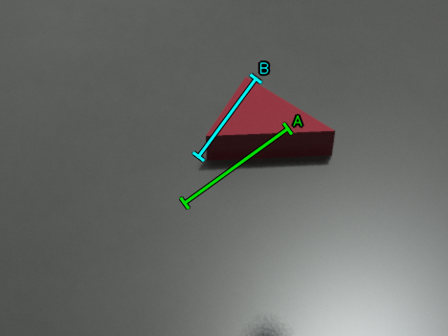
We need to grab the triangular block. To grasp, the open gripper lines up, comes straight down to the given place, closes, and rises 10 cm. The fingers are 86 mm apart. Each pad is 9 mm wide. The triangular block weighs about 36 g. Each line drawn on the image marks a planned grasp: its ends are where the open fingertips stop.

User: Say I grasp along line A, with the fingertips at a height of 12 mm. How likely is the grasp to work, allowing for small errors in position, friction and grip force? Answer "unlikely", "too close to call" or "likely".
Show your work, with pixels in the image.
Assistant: Open fingertips: (184, 203) and (287, 128)
Way in: a finger hits the triangular block at (282, 116).
Answer: unlikely
